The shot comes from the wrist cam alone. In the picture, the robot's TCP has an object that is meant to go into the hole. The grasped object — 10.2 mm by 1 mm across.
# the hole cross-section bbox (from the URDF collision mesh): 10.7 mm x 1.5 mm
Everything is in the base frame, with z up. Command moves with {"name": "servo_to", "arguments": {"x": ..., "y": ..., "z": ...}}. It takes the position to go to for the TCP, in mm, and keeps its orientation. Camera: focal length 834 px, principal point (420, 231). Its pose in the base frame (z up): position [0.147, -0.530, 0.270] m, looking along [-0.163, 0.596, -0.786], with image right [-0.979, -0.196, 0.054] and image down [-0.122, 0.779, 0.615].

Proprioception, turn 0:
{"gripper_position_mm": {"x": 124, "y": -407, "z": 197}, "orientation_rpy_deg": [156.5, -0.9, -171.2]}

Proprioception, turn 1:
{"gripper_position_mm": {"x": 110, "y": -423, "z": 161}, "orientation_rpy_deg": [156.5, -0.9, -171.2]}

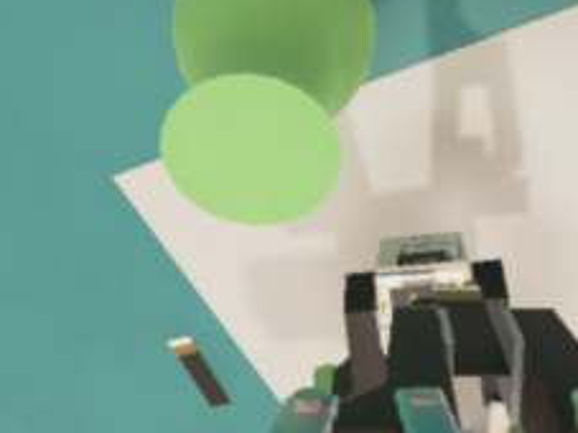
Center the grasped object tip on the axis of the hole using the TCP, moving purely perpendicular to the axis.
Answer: {"name": "servo_to", "arguments": {"x": 112, "y": -408, "z": 165}}
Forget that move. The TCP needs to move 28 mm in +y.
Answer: {"name": "servo_to", "arguments": {"x": 110, "y": -395, "z": 161}}
